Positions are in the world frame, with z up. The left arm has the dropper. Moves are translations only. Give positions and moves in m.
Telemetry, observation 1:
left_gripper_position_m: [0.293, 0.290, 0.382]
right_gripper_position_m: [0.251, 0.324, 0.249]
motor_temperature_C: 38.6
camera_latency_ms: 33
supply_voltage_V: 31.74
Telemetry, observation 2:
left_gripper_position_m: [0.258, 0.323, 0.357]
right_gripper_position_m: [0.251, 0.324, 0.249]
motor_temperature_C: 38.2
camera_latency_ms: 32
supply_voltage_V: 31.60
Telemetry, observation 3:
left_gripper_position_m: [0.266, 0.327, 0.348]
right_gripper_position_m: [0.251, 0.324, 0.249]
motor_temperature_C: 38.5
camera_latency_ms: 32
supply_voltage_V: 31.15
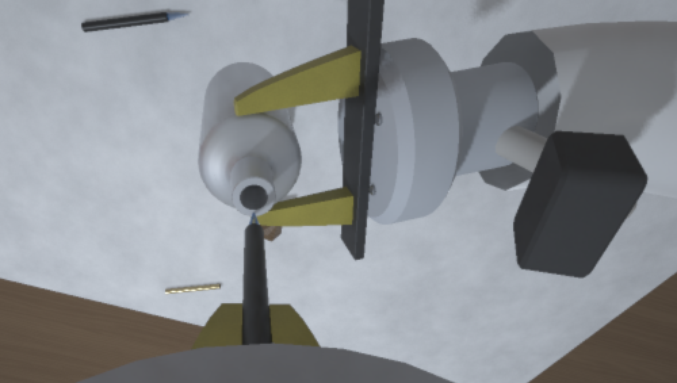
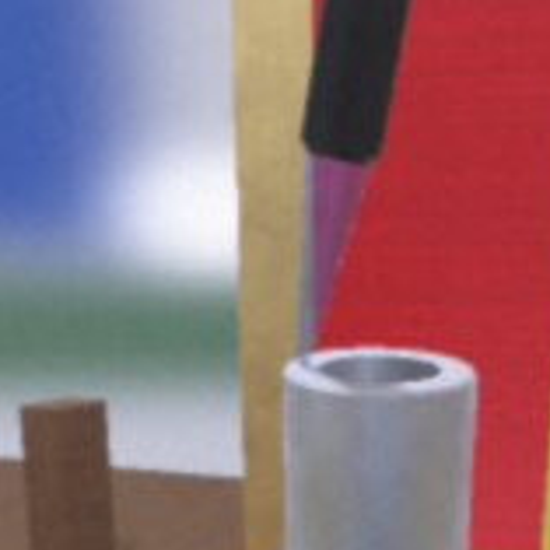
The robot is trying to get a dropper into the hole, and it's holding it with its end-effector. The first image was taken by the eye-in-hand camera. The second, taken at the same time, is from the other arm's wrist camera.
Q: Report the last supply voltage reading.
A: 31.15 V
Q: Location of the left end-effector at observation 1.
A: [0.293, 0.290, 0.382]
